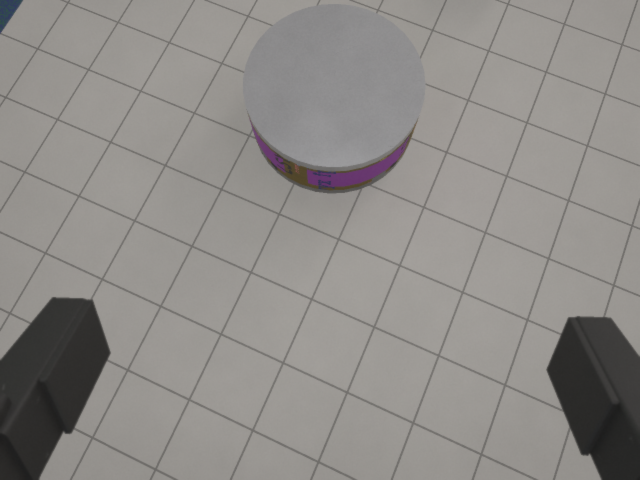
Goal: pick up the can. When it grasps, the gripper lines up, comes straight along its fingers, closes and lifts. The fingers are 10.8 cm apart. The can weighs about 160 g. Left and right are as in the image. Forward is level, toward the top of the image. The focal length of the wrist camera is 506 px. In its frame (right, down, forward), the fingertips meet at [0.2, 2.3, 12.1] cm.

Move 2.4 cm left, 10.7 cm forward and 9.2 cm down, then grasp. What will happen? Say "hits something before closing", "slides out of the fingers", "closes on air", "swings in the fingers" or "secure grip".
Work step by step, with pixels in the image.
Open fingertips: [159, 110] and [390, 117]
Their height above the table: 3.1 cm
Way in: a finger hits the can at [391, 149].
Answer: hits something before closing

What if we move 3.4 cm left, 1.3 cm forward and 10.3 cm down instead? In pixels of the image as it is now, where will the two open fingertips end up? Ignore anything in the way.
[129, 315] and [372, 324]

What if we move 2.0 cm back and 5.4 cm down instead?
[166, 398] and [490, 411]
